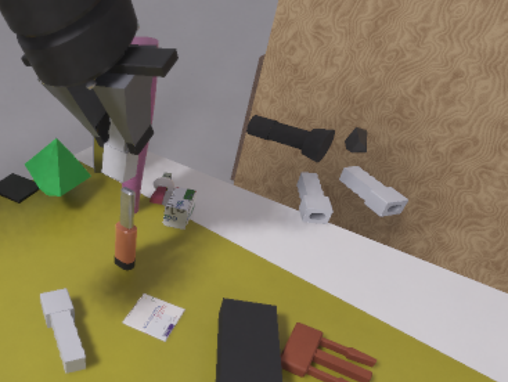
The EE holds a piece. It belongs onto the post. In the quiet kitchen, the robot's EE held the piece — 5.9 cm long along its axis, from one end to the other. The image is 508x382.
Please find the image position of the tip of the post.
(128, 189)

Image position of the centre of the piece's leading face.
(118, 174)

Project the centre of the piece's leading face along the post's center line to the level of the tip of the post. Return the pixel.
(118, 182)

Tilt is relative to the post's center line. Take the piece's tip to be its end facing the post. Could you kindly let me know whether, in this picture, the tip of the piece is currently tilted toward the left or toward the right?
The tip is tilted toward the left.

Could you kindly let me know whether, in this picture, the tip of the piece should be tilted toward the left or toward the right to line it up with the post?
The tip should be tilted toward the right.

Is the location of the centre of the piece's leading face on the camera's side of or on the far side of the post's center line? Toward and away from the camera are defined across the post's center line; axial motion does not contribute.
Far side

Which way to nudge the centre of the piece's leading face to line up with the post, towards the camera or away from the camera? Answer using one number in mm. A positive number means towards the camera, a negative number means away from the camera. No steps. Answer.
+8.6

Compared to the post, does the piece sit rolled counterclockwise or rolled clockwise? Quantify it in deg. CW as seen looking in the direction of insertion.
Counterclockwise, 4 deg

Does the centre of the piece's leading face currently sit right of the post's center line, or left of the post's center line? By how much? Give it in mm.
Left, 6.7 mm
